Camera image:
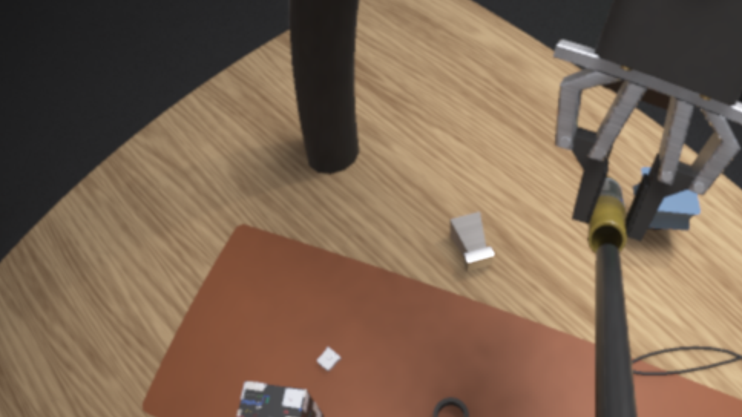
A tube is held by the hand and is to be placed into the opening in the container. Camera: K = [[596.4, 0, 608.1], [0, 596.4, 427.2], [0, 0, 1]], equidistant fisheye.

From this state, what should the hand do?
It's lined up and straight, so slide it straight in.
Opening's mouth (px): (606, 239)
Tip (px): (607, 256)
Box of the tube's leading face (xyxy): [595, 244, 620, 267]
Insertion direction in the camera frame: [-0.02, -0.58, 0.81]
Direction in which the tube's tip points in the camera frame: [-0.02, -0.58, 0.81]
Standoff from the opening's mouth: 21.9 mm
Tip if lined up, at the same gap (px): (607, 256)
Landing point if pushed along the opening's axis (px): (606, 239)
